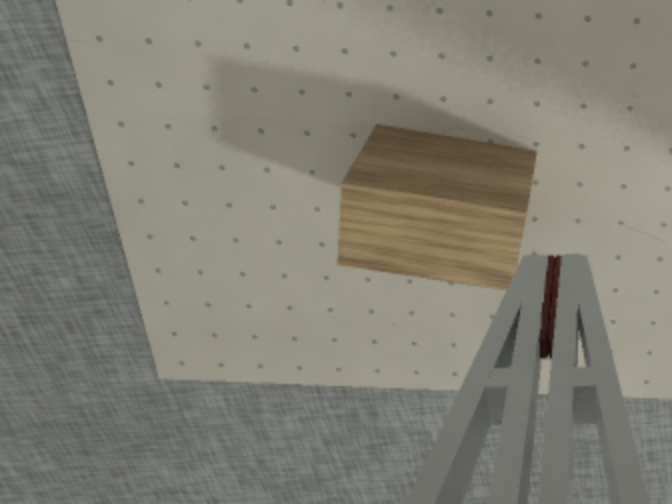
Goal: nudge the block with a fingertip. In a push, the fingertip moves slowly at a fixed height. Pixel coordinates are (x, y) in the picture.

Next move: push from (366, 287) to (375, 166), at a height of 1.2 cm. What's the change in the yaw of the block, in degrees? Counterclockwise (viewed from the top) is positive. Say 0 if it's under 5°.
-35
